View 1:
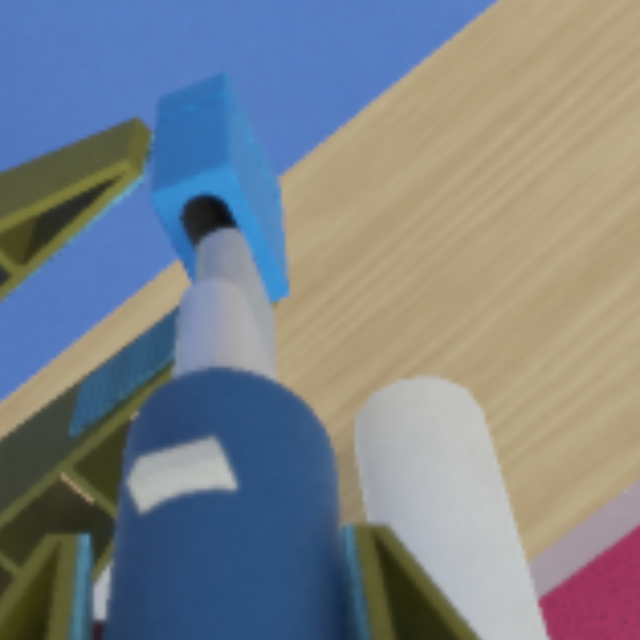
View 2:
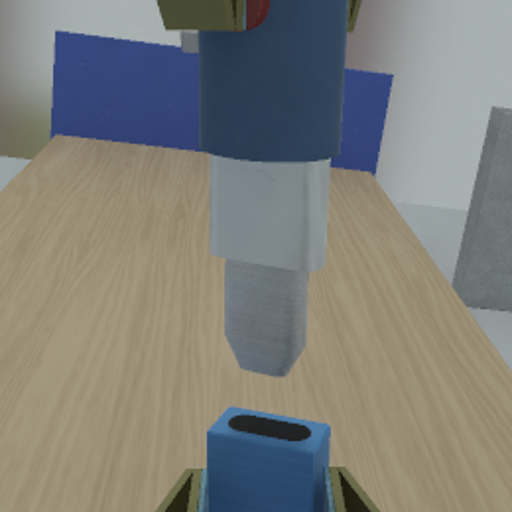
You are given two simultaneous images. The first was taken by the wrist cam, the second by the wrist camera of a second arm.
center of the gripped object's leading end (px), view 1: (236, 260)
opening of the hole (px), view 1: (220, 247)
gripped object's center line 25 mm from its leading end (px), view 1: (234, 372)
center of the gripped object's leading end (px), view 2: (264, 369)
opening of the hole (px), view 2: (269, 427)
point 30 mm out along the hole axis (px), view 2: (271, 276)
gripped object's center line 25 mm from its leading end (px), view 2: (266, 244)
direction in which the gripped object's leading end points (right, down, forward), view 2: [-0.02, 0.94, 0.33]
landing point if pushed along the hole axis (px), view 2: (263, 417)
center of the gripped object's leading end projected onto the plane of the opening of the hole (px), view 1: (236, 223)
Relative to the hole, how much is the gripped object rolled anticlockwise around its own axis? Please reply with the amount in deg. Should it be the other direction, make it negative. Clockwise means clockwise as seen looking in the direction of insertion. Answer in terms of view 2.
-5
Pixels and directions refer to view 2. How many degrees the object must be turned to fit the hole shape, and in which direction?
5° counterclockwise
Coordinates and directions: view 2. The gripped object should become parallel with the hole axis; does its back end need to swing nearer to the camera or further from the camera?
further
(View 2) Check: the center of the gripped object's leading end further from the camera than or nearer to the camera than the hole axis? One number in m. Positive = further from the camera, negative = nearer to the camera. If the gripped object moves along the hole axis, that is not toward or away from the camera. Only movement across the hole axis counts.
0.0039
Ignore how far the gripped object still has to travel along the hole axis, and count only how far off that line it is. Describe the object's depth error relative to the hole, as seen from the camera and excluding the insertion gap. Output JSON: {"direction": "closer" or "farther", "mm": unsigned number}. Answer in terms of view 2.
{"direction": "farther", "mm": 3.9}
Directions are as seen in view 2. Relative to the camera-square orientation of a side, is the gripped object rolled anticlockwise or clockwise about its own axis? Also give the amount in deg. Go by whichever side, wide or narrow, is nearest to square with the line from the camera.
24° clockwise
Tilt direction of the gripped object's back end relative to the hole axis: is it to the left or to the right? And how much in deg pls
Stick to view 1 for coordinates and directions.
1° left
